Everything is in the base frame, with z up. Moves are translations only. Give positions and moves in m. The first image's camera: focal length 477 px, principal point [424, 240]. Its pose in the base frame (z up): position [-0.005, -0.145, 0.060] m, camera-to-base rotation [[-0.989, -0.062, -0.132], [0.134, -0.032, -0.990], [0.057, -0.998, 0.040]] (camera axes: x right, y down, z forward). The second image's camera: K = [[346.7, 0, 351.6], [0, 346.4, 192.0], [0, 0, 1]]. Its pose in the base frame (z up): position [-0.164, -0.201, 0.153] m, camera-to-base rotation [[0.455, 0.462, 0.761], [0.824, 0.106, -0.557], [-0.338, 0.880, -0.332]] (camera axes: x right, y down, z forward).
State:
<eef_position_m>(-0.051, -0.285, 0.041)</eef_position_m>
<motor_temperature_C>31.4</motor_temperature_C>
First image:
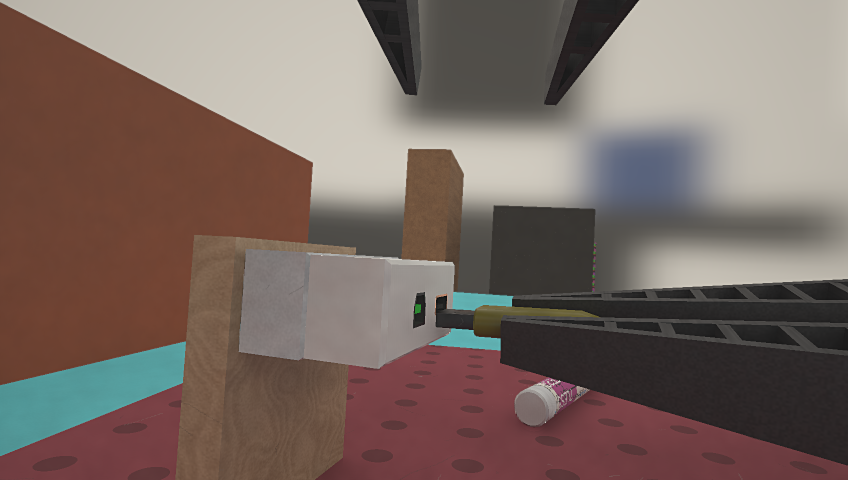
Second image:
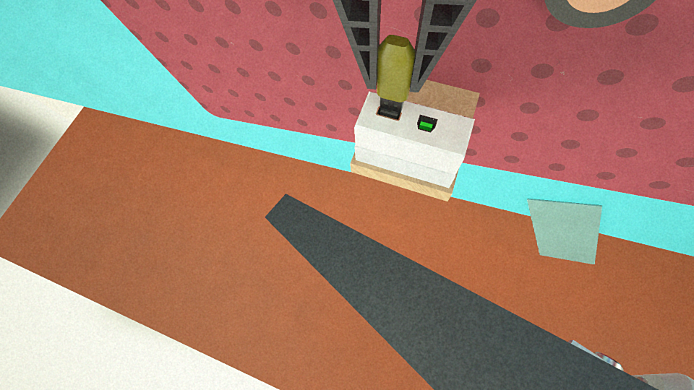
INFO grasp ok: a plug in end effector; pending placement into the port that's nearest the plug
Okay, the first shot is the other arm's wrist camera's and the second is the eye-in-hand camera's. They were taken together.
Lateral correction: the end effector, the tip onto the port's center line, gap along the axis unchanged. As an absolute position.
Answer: (-0.051, -0.285, 0.045)
